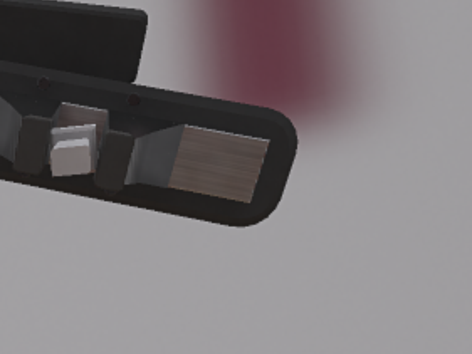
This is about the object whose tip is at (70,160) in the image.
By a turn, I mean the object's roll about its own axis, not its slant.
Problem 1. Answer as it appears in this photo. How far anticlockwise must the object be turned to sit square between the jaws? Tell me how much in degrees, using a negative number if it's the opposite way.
-16

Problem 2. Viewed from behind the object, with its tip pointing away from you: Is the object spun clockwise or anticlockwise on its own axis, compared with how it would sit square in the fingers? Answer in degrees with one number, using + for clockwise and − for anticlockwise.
16

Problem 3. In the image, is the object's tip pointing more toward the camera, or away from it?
toward
